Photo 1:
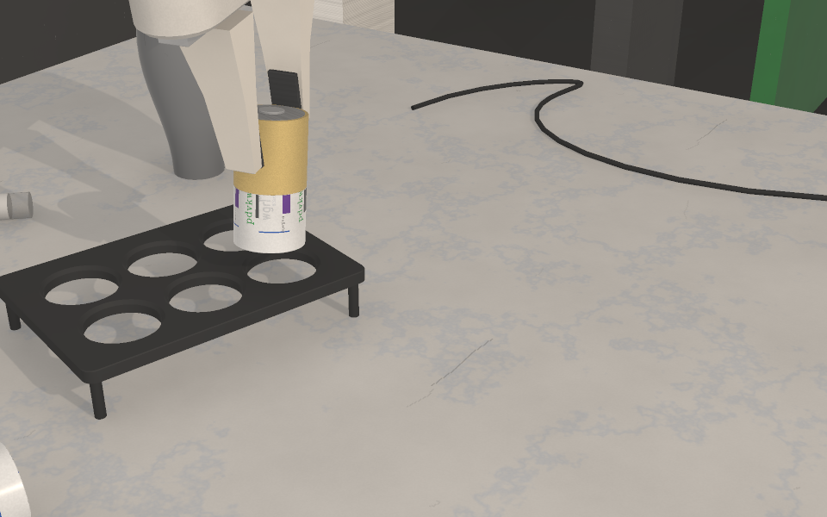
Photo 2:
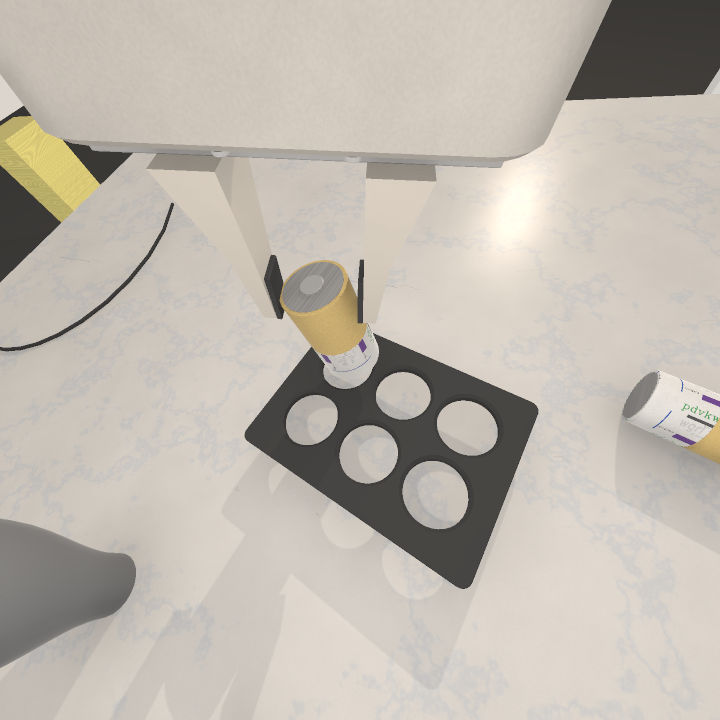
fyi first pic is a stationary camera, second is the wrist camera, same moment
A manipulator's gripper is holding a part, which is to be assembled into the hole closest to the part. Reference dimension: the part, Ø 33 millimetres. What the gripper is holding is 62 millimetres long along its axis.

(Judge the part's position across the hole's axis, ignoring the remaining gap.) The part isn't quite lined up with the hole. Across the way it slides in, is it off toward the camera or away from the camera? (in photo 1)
toward

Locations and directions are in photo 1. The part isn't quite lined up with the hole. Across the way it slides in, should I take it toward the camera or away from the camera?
away

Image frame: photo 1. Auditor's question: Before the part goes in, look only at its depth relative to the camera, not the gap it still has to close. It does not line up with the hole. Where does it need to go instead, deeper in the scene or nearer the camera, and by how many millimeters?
Deeper in the scene, 4 mm

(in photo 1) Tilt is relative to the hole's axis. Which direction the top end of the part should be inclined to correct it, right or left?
It should be inclined to the left.

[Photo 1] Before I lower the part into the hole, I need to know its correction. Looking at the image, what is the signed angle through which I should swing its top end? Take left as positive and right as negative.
4°

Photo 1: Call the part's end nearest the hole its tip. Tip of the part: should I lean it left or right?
Right.

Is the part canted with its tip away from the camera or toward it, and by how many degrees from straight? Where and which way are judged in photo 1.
Tip toward the camera, 8°

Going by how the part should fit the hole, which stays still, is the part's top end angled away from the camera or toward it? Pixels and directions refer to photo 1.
The top end is angled 8 degrees away from the camera.

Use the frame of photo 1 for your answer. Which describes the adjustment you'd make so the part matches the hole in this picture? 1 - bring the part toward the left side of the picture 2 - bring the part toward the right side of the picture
2

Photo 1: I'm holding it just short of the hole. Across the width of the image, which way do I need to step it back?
To the right.

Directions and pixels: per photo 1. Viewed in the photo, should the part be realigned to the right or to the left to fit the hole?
Right
